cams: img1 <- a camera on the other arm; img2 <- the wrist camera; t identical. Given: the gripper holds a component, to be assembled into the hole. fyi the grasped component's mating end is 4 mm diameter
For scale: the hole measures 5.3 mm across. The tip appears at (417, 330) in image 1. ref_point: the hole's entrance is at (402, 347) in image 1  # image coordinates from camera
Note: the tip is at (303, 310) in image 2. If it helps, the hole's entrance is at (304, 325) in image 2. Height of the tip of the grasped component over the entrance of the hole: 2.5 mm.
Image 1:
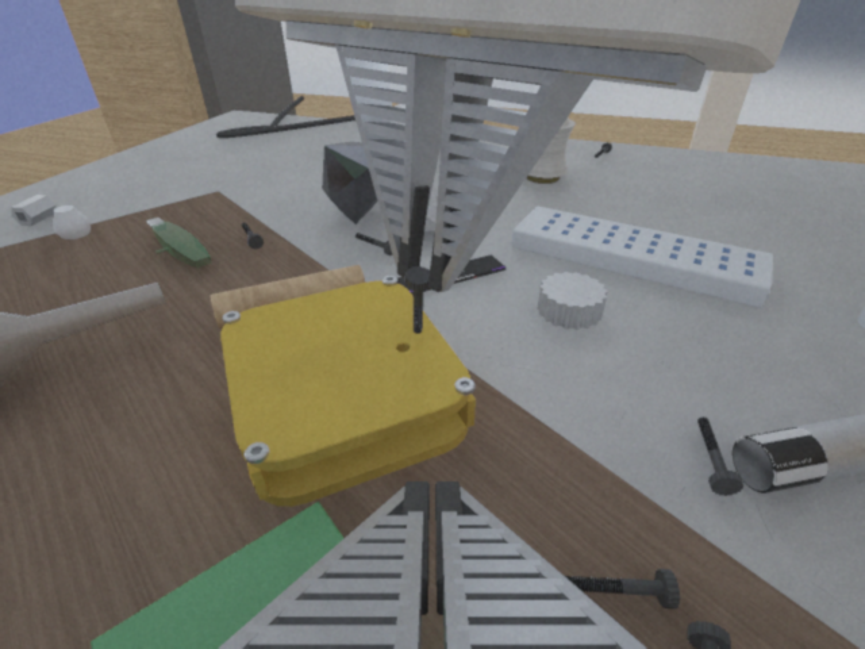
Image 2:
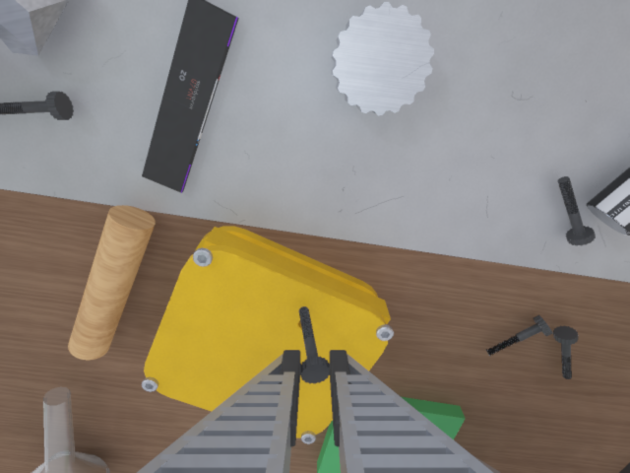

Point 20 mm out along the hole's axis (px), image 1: (400, 303)
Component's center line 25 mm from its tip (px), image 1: (418, 283)
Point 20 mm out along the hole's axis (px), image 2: (303, 361)
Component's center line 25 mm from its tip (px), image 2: (313, 363)
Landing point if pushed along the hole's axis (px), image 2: (303, 306)
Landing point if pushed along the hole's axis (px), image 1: (417, 335)
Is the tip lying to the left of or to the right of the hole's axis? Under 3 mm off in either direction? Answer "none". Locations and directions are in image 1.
Right
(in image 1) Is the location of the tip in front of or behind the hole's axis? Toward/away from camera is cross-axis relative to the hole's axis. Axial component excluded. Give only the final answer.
Behind
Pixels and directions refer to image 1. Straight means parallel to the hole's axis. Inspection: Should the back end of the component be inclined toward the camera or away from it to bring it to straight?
The back end should be inclined 11° away from the camera.
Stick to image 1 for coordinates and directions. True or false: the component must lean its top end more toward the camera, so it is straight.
False
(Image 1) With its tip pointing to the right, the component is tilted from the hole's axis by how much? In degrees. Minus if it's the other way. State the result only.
-2
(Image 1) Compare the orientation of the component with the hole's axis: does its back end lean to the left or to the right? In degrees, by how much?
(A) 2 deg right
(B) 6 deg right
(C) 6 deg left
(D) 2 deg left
A
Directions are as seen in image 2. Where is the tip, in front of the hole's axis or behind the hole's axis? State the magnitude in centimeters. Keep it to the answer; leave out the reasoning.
In front, 0.91 cm
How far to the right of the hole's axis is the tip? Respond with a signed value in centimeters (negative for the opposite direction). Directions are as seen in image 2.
-0.07
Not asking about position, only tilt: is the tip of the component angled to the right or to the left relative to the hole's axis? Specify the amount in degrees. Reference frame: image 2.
Left, 9 deg
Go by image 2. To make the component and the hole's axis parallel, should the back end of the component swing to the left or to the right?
Left
